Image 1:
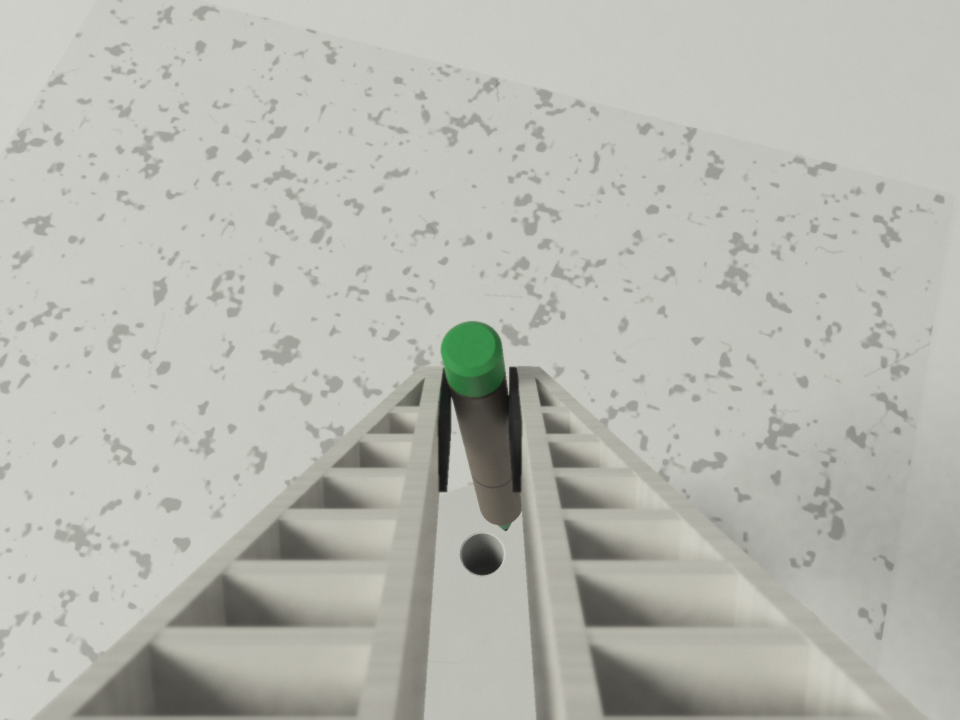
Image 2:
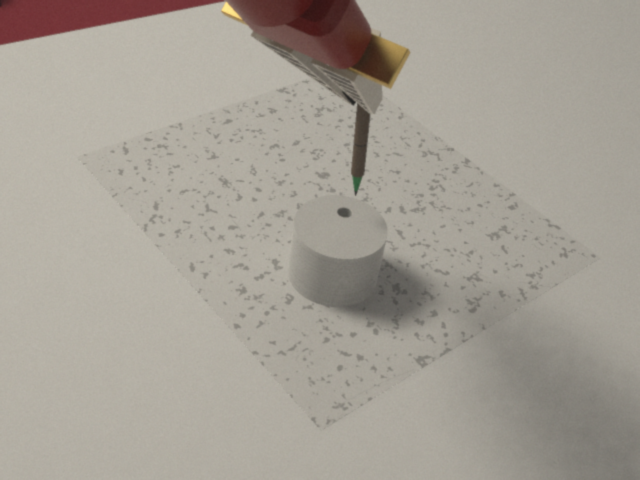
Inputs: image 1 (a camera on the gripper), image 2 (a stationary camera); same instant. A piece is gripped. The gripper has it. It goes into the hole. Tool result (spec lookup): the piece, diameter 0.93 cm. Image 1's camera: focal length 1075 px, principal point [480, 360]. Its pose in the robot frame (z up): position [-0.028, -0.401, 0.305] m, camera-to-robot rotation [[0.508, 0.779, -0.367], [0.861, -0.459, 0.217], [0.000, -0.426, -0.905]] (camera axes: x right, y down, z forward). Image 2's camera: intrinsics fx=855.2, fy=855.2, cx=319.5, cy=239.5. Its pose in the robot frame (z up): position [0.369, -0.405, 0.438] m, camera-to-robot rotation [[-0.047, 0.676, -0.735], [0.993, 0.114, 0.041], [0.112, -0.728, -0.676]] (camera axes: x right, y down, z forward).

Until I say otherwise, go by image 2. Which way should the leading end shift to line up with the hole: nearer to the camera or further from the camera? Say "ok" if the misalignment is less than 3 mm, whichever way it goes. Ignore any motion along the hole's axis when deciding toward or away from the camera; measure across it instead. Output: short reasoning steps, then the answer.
Image 2: leading end at [355, 195], hole at [344, 212]
Image 1: leading end at [505, 529], hole at [482, 553]
Let g be the gap along the axis, d the offset away from image 2's camera, and s the offset to the right in image 2
s ≈ 5.2 mm
In image 2 it looks 12.6 mm out along the axis: 0.76 g + 0.65 d = 12.6
In image 1 it looks 5.6 mm out along the axis: 0.26 g + 0.87 d + 0.42 s = 5.6
Solving: g = 17.8 mm, d = -1.4 mm
So: ok
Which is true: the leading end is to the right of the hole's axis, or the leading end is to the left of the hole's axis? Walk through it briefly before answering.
Leading end at [355, 195], hole at [344, 212]
Gap along the axis ≈ 17.8 mm
Pushed straight in, it lands at [352, 214]
Its miss has a component of 7.4 px to the right
Scale that way ≈ 1.42 px/mm
Offset = 7.4 / 1.42 = 5.2 mm
So: Right
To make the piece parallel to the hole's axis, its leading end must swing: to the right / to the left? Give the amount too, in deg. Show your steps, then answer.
Leading end at [355, 195]
50 mm back along its center line: [361, 134]
If it were straight, that would be at [366, 136]
The difference has a component of 5.3 px to the left
At about 1.54 px/mm, that's 5.3 / 1.54 = 3.4 mm
Its upper end leans asin(3.4 / 50) = 4° that way, so its leading end points to the right
So: Left, 4 degrees
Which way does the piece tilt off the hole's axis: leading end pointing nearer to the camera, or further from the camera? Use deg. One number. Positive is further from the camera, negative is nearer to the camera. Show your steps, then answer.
If it were straight, the piece would be seen about 51° from end-on
It's seen about 53° from end-on
Its upper end leans 53 - 51 = 2° further from the camera, so its leading end points nearer to the camera
So: -2
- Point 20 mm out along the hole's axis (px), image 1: [482, 530]
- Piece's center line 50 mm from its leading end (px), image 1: [491, 453]
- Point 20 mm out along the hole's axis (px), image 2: [348, 190]
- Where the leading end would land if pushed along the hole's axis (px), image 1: [504, 549]
